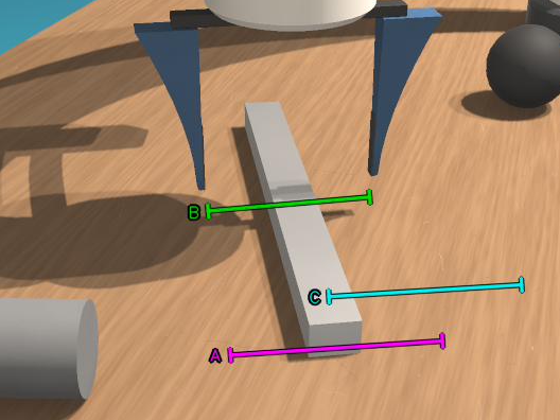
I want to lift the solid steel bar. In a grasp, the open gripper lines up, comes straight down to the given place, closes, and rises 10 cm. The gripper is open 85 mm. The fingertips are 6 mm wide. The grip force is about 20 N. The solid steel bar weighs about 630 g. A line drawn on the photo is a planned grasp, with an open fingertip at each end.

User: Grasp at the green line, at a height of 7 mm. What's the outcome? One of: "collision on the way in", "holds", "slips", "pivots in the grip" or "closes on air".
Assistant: holds
